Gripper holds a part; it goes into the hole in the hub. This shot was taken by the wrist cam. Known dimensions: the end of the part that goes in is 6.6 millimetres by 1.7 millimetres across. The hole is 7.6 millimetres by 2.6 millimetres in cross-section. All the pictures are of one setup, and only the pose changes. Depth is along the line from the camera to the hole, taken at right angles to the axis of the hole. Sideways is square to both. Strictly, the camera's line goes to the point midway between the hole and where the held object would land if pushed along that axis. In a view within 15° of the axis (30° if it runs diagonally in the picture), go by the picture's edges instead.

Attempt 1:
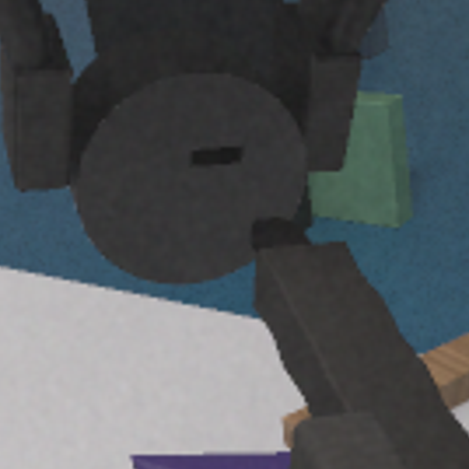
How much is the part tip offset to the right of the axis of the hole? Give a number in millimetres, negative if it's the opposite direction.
1
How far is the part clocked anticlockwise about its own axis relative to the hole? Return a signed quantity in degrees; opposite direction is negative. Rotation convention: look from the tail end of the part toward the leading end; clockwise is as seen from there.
0
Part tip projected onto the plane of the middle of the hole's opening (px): (229, 158)

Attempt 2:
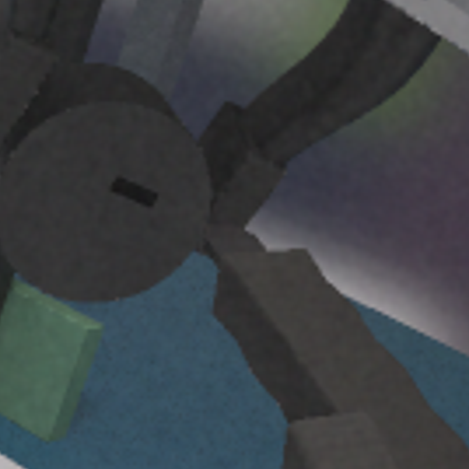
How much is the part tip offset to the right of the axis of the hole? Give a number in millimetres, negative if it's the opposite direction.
7
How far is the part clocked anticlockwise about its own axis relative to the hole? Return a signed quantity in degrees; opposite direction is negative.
24
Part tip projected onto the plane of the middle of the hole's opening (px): (161, 139)
